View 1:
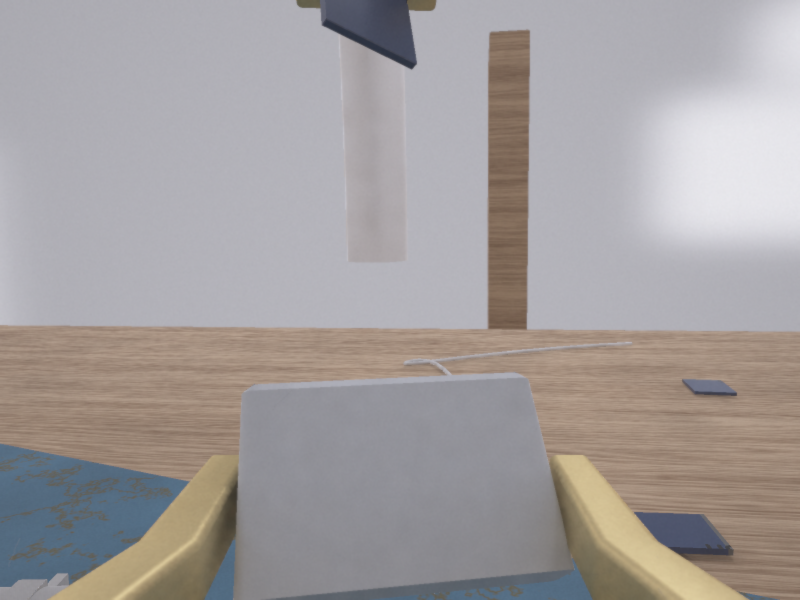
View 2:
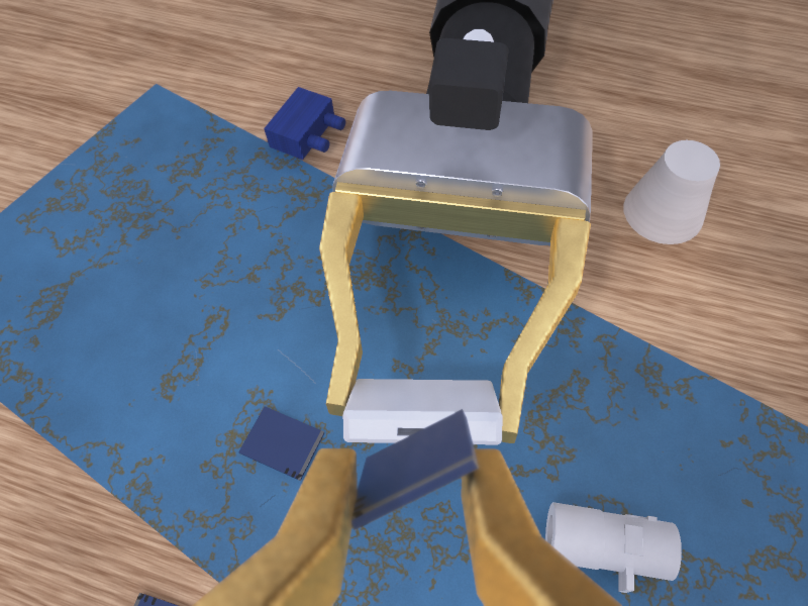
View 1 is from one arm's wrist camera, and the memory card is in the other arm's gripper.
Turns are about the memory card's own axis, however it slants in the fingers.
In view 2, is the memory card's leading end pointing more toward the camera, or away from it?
away

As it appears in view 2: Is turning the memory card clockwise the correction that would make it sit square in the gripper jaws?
yes

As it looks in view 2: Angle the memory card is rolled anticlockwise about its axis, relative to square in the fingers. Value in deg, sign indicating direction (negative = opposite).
28

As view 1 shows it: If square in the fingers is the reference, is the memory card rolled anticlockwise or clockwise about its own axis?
clockwise
